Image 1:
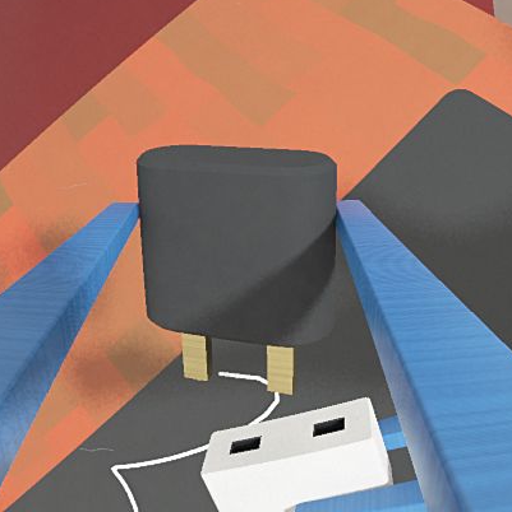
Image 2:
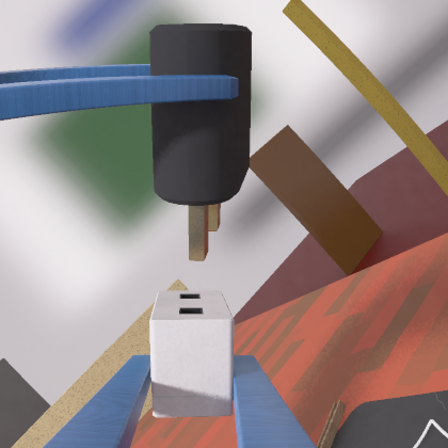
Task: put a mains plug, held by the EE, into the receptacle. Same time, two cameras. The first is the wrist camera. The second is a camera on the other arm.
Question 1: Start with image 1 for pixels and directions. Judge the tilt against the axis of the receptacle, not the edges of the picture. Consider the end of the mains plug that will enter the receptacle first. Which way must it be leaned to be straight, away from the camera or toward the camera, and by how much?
Toward the camera, 6°
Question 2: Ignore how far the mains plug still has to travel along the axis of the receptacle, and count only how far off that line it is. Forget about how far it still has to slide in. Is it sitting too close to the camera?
No
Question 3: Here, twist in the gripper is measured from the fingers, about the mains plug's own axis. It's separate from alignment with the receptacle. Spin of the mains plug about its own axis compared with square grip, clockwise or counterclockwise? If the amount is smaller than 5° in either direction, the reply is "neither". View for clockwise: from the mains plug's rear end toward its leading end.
clockwise
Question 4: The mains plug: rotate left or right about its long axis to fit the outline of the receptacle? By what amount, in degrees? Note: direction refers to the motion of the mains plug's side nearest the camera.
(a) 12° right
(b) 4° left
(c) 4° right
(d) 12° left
a
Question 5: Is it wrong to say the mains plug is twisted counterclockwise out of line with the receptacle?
Yes
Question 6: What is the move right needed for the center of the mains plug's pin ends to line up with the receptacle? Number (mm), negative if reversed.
6.0
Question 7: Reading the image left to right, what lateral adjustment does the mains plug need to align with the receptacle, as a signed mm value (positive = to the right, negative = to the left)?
+6.0 mm
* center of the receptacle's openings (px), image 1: [286, 436]
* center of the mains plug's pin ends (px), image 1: [239, 383]
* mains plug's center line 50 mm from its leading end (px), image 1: [234, 193]
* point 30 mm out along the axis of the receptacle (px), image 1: [248, 337]
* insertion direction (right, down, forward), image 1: [0.32, 0.94, 0.14]
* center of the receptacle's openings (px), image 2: [190, 303]
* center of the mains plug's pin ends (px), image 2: [206, 241]
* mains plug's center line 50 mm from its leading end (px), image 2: [205, 59]
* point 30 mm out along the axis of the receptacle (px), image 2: [189, 190]
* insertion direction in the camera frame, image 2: [0.00, 0.98, 0.18]
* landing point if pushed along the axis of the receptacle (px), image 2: [206, 298]
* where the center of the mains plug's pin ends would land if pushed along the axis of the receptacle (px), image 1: [259, 432]
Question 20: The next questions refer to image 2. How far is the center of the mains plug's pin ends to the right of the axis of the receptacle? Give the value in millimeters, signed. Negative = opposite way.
4.3
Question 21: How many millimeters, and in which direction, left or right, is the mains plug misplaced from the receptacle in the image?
4.3 mm, right
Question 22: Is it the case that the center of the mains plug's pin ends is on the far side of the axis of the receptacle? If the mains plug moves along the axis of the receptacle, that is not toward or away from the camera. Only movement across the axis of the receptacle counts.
yes
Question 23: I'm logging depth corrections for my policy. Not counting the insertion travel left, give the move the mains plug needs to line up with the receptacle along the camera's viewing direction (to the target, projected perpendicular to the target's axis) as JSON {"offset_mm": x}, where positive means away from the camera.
{"offset_mm": -7.7}
